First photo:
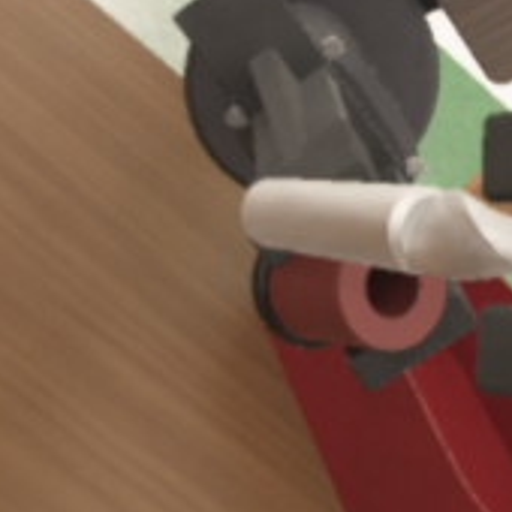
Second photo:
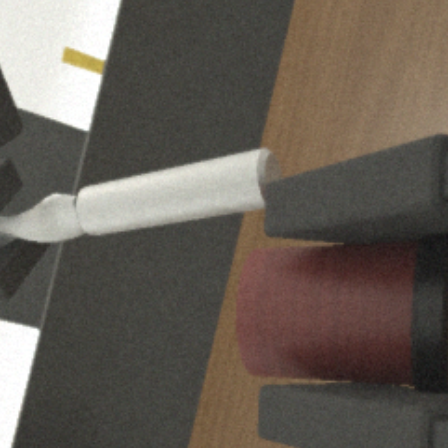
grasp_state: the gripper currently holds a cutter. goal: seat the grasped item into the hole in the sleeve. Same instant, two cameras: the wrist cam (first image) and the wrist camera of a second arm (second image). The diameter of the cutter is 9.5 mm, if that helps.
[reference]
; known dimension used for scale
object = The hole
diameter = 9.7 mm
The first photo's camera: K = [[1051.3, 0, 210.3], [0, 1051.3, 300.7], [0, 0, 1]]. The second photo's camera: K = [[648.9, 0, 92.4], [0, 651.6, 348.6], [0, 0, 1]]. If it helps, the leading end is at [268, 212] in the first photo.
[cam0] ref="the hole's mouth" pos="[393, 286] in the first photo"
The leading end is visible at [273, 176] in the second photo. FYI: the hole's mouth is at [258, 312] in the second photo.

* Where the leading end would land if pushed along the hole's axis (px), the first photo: [265, 212]

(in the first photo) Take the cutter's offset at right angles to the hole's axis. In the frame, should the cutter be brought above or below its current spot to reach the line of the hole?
Below

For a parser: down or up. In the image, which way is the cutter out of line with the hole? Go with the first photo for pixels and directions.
up

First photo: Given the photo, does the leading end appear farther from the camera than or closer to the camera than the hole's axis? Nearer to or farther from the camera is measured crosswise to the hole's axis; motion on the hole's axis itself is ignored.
Closer

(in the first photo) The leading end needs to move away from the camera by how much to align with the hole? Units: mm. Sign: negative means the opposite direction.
+21.4
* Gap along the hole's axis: 1.1 mm
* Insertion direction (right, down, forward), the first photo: [-0.41, -0.03, 0.91]

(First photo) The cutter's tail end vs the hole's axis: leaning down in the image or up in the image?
Down

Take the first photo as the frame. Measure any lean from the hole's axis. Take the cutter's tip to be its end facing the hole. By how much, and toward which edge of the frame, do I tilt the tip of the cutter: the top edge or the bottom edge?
5° toward the bottom edge
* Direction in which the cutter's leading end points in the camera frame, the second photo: [0.80, -0.03, -0.59]
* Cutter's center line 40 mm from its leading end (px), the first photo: [442, 232]
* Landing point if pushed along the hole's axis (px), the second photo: [280, 176]
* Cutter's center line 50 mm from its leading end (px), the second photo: [41, 220]
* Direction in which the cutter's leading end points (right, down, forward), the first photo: [-0.40, -0.13, 0.91]

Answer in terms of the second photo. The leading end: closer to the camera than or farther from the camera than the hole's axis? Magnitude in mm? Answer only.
Farther, 12.0 mm
